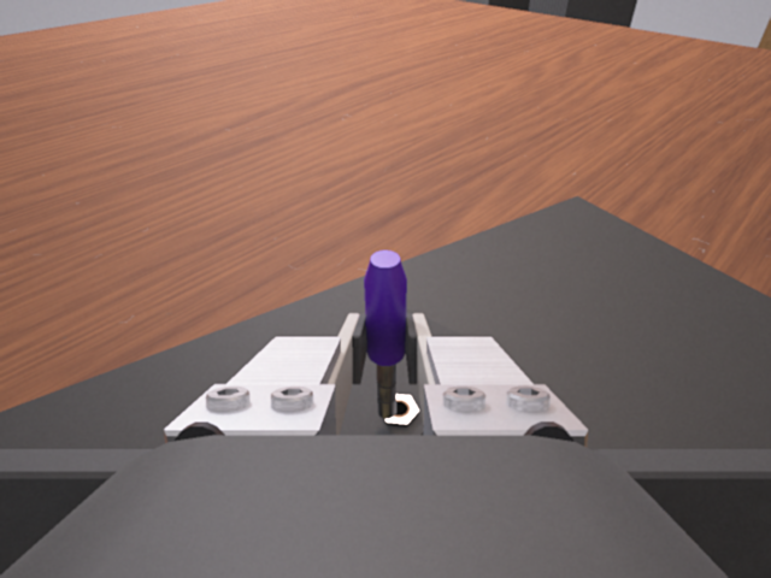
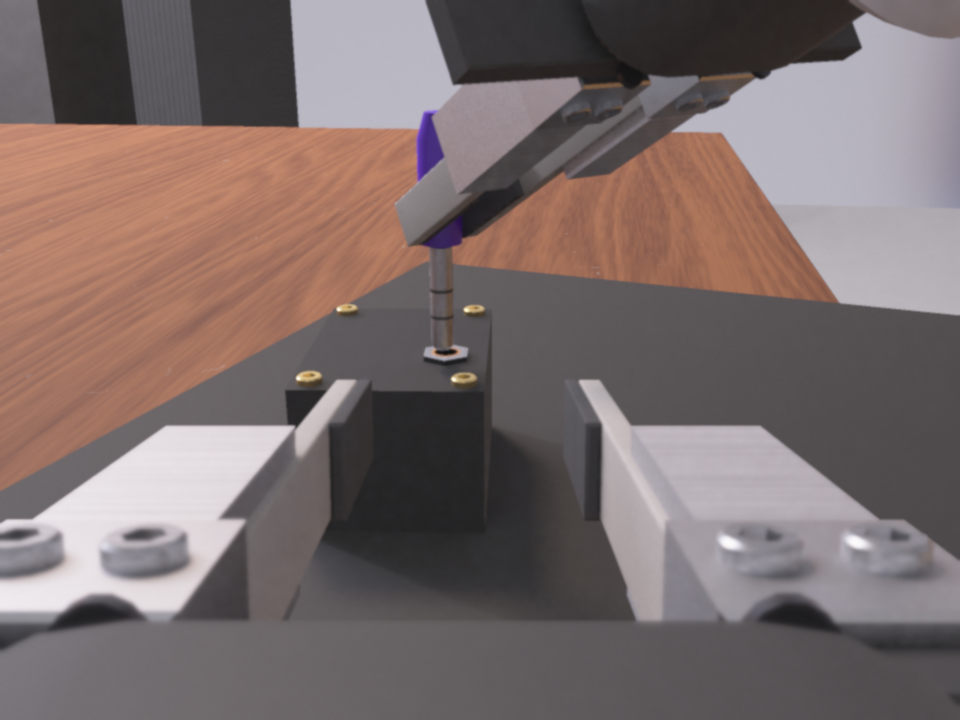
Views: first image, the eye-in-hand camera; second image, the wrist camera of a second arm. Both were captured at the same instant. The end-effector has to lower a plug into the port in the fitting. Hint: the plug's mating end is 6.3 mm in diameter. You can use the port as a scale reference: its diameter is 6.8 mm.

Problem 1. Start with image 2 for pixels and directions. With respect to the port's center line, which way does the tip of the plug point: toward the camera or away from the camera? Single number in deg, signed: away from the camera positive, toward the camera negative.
0
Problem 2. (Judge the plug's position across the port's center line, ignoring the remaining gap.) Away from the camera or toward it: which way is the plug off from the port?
toward
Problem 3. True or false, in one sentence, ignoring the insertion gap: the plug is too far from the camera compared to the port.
False, it is not too far from the camera.
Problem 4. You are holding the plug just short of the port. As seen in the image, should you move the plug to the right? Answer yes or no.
Yes
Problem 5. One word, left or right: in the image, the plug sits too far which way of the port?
left
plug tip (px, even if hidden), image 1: (386, 413)
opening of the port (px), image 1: (398, 408)
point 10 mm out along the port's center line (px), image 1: (399, 390)
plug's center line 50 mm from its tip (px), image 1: (385, 301)
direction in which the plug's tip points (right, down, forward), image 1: [0.00, 0.76, 0.65]
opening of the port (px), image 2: (446, 352)
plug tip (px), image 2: (442, 347)
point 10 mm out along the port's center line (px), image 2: (445, 318)
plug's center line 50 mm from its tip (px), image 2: (439, 168)
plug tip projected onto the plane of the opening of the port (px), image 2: (442, 359)
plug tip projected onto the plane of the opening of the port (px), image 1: (387, 419)
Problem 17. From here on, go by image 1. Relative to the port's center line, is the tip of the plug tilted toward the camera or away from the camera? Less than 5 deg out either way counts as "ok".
ok
